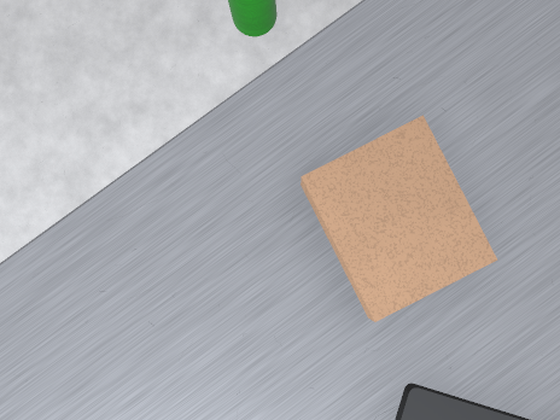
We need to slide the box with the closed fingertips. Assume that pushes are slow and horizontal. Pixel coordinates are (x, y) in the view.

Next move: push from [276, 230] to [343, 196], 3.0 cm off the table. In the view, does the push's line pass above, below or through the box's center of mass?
Above it

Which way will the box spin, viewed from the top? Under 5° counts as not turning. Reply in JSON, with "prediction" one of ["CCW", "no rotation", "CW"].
{"prediction": "CW"}
